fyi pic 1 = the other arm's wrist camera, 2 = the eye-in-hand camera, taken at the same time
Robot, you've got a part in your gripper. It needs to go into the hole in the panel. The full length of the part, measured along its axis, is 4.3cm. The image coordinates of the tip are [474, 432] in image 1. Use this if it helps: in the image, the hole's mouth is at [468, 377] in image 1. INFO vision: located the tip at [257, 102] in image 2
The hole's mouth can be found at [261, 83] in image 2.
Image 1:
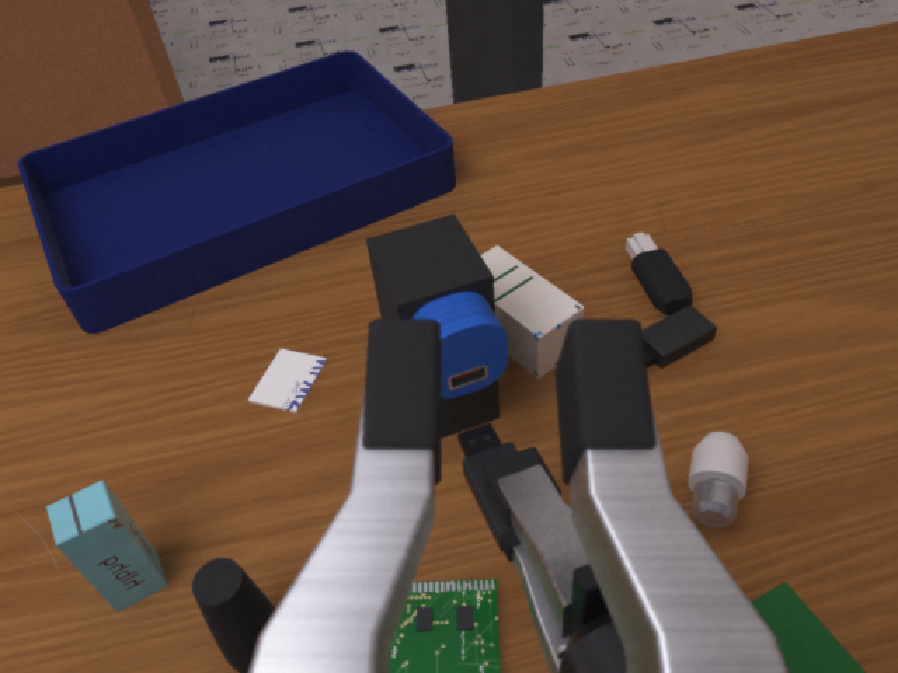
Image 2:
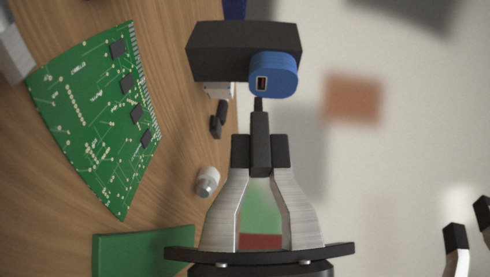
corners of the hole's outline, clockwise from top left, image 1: [450, 378], [484, 366], [485, 376], [452, 387]
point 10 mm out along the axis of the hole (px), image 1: [478, 397]
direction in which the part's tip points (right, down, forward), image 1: [-0.34, -0.62, 0.71]
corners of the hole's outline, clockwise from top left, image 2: [257, 77], [265, 77], [264, 90], [257, 89]
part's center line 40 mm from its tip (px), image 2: [260, 167]
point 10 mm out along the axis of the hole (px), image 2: [261, 95]
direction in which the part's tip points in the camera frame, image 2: [0.00, -0.89, 0.46]
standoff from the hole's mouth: 21.6 mm
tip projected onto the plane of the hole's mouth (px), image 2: [258, 77]
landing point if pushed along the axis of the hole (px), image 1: [451, 386]
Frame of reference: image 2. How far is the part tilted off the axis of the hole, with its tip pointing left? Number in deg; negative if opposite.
4
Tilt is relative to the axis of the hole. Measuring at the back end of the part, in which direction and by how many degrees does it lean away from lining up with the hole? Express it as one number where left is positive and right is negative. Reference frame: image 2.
-4°
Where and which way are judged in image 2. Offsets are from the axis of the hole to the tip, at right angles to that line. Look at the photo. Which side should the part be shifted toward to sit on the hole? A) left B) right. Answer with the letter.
B
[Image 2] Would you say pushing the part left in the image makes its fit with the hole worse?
Yes
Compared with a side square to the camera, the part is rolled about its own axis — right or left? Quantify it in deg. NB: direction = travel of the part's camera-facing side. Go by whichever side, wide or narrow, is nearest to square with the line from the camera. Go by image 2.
right, 4 degrees
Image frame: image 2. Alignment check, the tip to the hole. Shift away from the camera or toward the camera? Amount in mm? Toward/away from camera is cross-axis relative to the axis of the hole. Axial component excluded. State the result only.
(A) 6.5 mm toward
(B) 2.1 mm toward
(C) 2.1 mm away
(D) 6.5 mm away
D
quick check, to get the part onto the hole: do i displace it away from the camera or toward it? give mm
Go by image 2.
away from the camera, 6.5 mm
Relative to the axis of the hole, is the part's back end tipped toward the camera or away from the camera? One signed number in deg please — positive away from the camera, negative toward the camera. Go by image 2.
0
